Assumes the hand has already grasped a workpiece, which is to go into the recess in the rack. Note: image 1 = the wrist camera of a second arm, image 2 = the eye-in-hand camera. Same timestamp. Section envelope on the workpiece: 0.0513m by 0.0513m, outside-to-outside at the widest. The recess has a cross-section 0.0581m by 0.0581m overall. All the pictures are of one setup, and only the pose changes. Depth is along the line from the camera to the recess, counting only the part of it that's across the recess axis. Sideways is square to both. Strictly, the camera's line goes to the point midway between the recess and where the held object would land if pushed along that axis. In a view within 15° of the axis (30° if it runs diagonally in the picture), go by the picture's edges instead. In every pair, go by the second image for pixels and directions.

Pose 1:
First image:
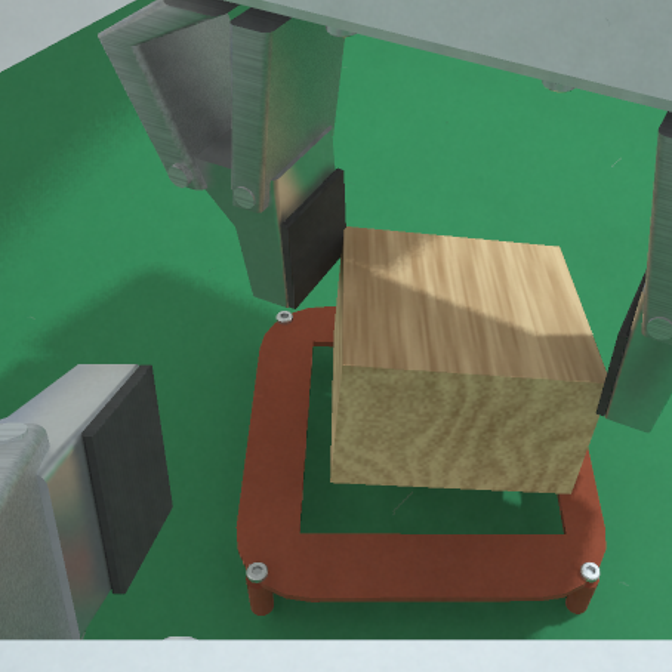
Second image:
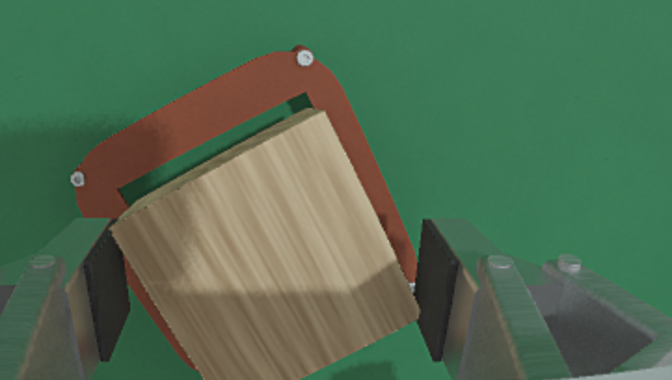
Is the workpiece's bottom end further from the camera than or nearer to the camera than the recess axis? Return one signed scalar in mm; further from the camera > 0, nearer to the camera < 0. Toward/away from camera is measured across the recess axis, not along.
-1
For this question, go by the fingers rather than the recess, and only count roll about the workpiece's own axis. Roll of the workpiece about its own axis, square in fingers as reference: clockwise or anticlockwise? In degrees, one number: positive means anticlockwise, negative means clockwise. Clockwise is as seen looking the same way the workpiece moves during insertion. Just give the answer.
28.0
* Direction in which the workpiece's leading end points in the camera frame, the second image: [-0.04, -0.25, 0.97]

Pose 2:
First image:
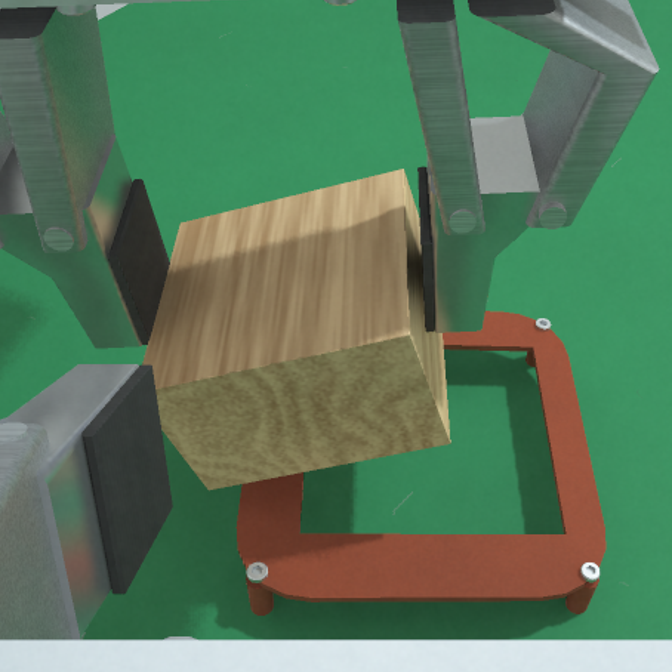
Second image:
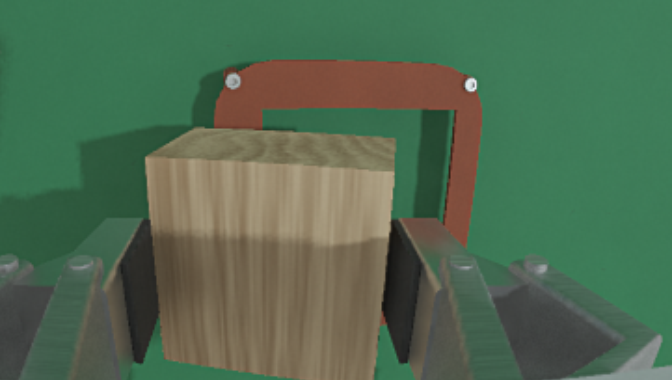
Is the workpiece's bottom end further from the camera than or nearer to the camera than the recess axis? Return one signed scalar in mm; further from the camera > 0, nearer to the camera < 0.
-11
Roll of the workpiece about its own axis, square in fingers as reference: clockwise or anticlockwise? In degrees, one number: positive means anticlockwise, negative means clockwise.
-0.1
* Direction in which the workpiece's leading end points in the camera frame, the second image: [0.22, -0.38, 0.90]

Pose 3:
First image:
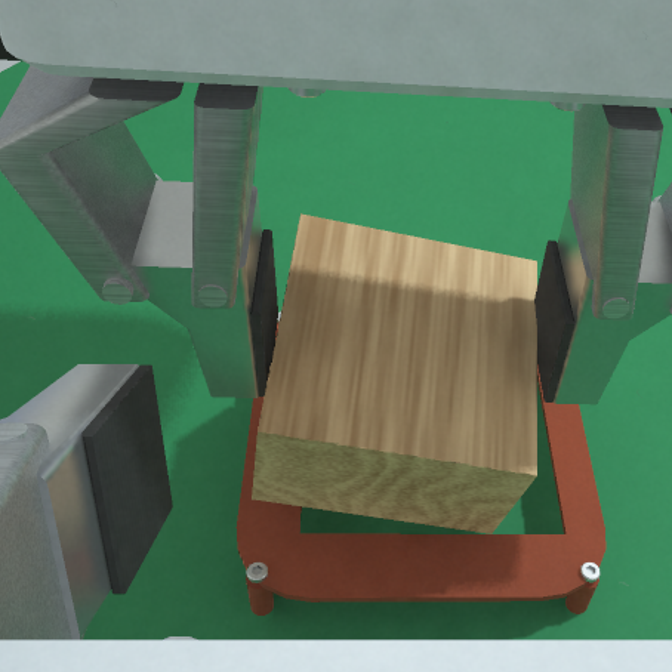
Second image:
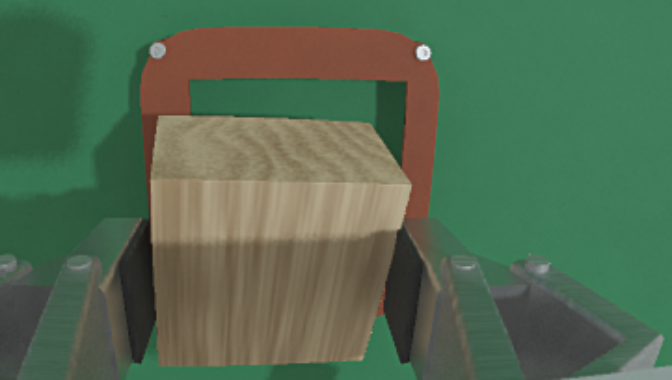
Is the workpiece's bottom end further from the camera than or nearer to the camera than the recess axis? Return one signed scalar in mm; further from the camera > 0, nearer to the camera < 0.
3
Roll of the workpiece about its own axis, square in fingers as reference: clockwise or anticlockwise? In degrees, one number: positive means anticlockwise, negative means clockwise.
-5.5
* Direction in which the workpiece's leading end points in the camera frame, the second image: [-0.13, -0.58, 0.81]
